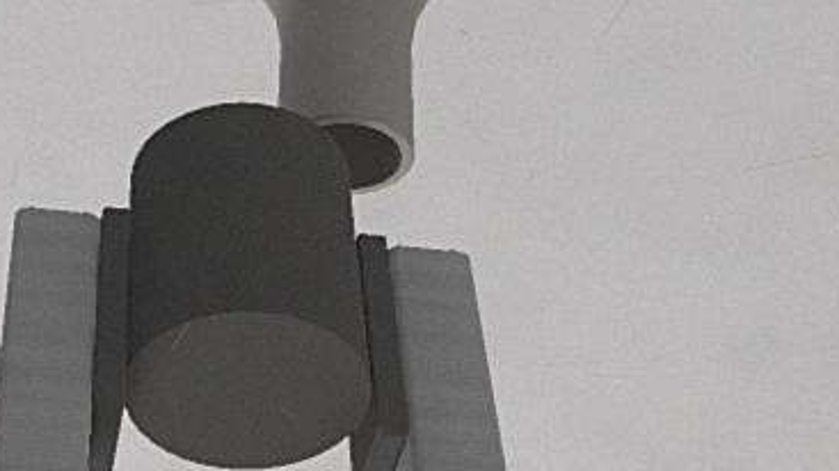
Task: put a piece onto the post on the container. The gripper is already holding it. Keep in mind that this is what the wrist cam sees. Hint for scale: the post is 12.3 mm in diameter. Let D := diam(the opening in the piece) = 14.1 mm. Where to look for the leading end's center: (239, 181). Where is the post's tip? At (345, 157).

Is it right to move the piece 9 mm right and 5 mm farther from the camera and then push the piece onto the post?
Not yet. Swing the piece's rear end 4° left and 10° farther from the camera, pivoting on its leading end. Then make that move, and slide it straight on.
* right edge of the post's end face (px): (414, 159)
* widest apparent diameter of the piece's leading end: 218 px
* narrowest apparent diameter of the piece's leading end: 155 px
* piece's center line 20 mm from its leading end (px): (245, 365)
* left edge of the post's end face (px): (276, 155)
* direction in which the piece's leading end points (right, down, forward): [0.03, -0.63, 0.77]
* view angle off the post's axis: 54°
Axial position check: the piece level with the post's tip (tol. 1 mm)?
no
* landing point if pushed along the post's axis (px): (242, 121)
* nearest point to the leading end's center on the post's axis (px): (344, 216)
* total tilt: 11°
